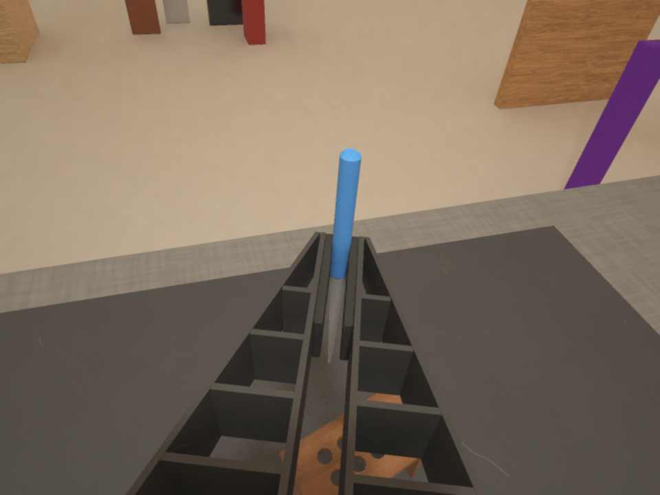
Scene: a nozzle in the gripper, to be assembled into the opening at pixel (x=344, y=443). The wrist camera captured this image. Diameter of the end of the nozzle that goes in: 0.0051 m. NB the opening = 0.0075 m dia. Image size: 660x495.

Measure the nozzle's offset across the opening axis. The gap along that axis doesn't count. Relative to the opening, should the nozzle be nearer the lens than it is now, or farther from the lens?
Nearer
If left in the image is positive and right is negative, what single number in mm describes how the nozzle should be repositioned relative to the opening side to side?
-11.6 mm
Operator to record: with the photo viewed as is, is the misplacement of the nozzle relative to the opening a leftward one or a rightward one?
Leftward
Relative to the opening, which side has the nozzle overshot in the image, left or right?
Left
